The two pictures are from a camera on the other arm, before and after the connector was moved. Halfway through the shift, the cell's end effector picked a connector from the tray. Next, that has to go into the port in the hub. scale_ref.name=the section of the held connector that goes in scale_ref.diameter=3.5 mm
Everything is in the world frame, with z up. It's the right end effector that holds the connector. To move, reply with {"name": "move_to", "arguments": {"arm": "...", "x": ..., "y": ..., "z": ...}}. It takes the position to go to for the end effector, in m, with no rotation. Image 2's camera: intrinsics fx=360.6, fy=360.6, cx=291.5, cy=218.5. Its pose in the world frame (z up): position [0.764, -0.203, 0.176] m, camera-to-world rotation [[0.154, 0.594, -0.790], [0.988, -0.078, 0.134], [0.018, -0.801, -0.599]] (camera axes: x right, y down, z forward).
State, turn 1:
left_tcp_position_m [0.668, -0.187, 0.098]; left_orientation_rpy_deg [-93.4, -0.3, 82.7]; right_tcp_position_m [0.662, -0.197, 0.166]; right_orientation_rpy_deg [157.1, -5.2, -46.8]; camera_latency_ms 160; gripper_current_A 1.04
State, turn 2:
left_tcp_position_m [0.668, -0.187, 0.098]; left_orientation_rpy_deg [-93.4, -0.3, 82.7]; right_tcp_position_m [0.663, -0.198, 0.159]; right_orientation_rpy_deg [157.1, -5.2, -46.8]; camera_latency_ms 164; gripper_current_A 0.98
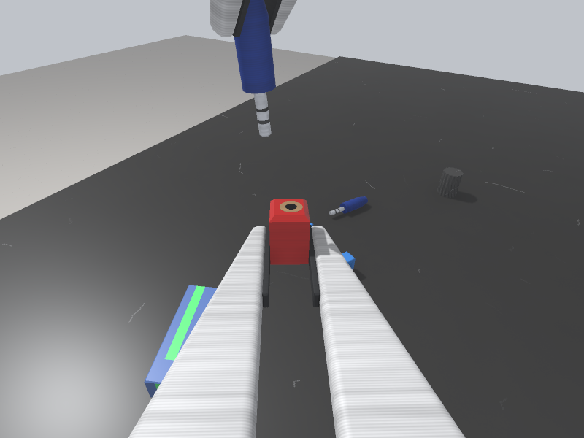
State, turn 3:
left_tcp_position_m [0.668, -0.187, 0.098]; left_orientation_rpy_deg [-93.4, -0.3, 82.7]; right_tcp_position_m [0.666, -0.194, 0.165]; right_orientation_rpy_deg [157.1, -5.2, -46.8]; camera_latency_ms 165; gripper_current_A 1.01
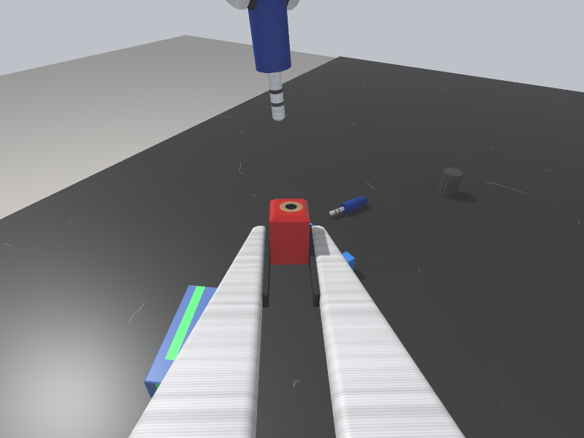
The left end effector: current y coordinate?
-0.187 m
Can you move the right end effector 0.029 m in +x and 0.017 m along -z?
{"name": "move_to", "arguments": {"arm": "right", "x": 0.695, "y": -0.194, "z": 0.148}}
